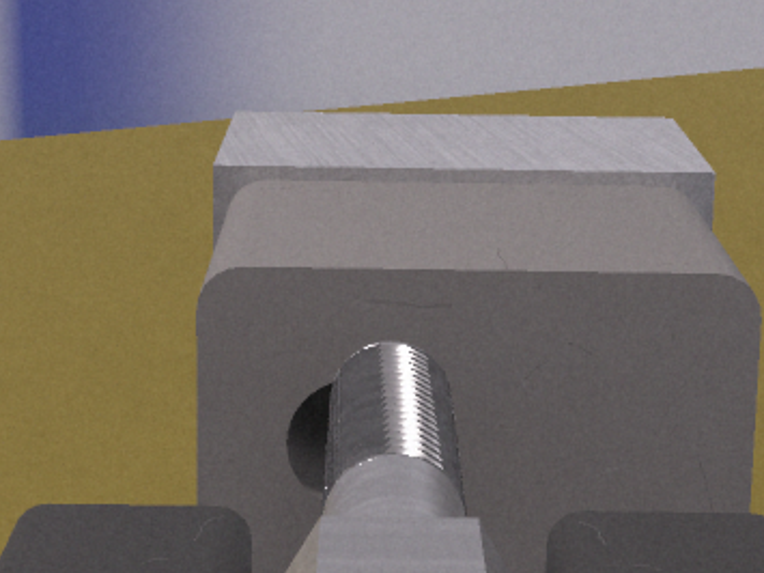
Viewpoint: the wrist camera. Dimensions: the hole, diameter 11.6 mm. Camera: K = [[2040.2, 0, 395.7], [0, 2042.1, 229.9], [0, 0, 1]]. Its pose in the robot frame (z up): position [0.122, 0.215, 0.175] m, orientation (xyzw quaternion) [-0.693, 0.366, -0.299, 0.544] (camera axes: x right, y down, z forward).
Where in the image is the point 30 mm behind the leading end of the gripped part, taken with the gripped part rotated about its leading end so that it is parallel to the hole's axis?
[391, 536]
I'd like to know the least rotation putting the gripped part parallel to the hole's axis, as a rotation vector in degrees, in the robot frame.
[0, -1, 0]
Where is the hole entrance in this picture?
[354, 444]
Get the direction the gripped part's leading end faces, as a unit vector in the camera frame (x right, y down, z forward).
[-0.01, -0.22, 0.98]
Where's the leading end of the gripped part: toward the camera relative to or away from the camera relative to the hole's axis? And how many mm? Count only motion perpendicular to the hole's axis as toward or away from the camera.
Toward, 6.9 mm
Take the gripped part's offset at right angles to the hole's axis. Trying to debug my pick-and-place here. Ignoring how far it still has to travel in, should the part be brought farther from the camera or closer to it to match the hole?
Farther
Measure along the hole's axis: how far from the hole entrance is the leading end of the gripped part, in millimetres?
8.2 mm
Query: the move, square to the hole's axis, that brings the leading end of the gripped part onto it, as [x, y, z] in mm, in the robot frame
[-1.7, 2.5, -6.9]
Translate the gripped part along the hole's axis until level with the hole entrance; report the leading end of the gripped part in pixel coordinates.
[390, 367]
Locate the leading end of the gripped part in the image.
[390, 397]
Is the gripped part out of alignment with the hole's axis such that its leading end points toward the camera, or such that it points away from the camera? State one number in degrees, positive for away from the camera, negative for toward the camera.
1
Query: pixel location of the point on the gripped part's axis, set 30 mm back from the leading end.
[394, 530]
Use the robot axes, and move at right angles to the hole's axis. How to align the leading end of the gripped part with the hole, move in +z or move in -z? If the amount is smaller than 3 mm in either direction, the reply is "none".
-z
